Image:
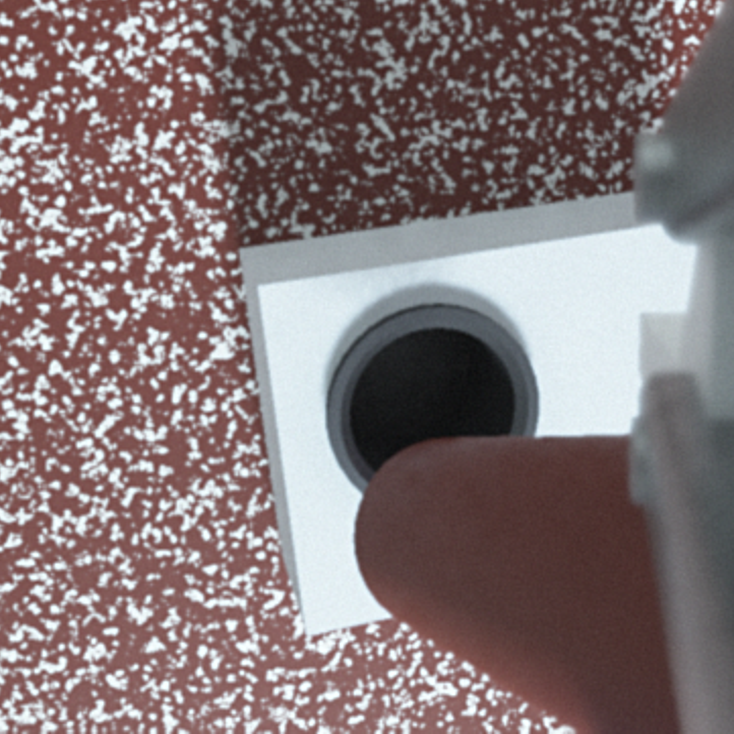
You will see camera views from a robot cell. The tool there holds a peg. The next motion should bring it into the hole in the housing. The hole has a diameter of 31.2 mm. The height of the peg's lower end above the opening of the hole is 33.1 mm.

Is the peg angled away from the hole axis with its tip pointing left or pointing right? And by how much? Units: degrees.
1° left
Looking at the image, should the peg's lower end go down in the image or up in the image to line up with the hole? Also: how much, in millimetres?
9.7 mm up
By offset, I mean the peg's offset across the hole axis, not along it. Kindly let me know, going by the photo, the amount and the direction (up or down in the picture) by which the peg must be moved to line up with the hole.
Up, 9.7 mm
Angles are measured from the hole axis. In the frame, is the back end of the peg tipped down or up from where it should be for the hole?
up
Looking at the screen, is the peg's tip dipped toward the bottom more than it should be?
Yes
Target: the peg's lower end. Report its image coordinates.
[447, 534]
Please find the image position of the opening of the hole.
[436, 413]
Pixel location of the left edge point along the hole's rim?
[351, 420]
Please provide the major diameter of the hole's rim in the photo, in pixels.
172
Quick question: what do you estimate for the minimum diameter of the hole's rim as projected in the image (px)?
159
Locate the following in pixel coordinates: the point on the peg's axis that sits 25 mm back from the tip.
[489, 545]
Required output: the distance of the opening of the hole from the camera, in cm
24.5 cm
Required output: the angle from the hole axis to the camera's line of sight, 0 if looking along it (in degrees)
21
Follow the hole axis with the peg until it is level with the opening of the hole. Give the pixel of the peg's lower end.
[405, 467]
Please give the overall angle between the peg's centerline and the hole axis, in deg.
18
